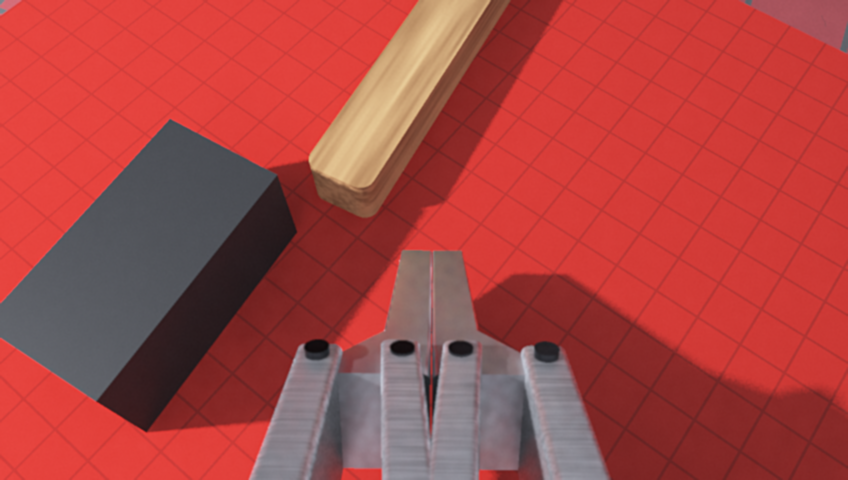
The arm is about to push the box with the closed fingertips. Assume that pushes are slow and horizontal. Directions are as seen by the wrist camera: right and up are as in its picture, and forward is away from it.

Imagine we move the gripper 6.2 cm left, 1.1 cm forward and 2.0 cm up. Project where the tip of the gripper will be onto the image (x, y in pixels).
(187, 209)

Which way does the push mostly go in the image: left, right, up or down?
left

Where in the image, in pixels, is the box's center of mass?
(158, 272)

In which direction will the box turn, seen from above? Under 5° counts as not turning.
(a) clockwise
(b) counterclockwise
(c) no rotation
b
